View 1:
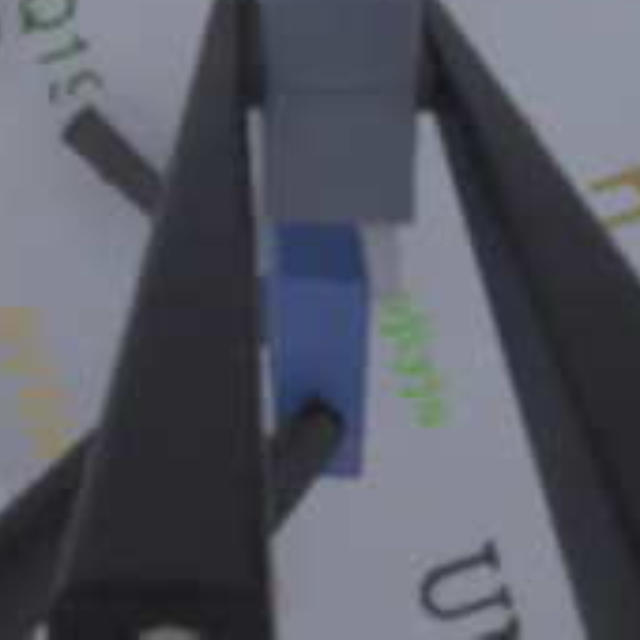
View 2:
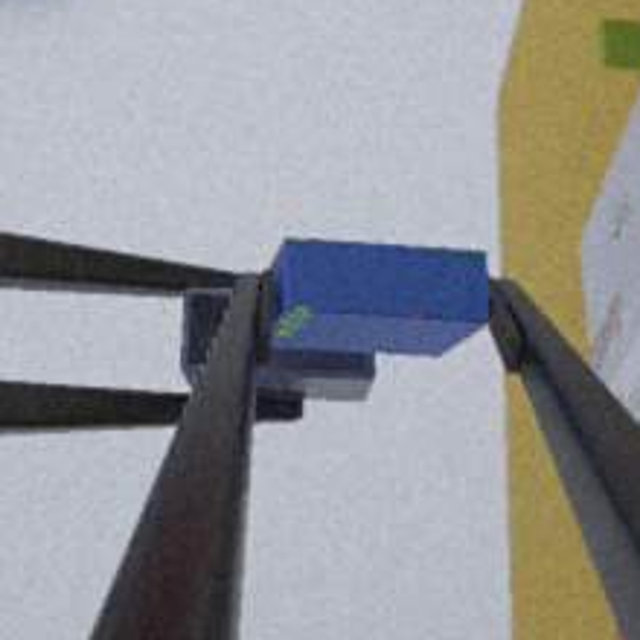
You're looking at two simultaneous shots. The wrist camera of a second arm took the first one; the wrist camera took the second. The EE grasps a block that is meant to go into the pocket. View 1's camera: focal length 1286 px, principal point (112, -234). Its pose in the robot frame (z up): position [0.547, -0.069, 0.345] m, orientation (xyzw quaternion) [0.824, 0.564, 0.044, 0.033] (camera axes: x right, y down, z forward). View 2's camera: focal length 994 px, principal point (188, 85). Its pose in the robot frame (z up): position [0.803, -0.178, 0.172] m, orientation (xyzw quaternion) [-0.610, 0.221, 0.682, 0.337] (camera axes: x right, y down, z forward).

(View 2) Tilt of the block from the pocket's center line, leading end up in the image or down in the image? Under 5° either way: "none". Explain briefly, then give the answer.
Leading end at (348, 320)
30 mm back along its center line: (384, 281)
If it were straight, that would be at (358, 278)
The difference has a component of 3.8 px down in the image
At about 5.92 px/mm, that's 3.8 / 5.92 = 0.6 mm
Its rear end leans asin(0.6 / 30) = 1° that way, so its leading end points up in the image
Answer: none

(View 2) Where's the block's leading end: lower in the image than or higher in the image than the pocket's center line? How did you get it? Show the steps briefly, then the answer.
Leading end at (348, 320), pocket at (277, 331)
Gap along the axis ≈ 13.0 mm
Pushed straight in, it lands at (345, 335)
Its miss has a component of 4.4 px down in the image
Scale that way ≈ 4.89 px/mm
Offset = 4.4 / 4.89 = 0.9 mm
Answer: lower

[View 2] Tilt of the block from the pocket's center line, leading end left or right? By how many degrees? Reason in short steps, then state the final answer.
Leading end at (348, 320)
30 mm back along its center line: (384, 281)
If it were straight, that would be at (358, 278)
The difference has a component of 26.8 px right
At about 6.07 px/mm, that's 26.8 / 6.07 = 4.4 mm
Its rear end leans asin(4.4 / 30) = 8° that way, so its leading end points left
Answer: 8° left
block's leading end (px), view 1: (316, 204)
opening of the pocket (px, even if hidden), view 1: (326, 156)
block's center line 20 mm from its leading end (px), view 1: (311, 323)
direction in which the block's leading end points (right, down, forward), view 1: [-0.01, -0.97, -0.25]
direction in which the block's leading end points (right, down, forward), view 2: [-0.06, 0.43, 0.90]
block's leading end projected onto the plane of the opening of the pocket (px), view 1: (316, 117)
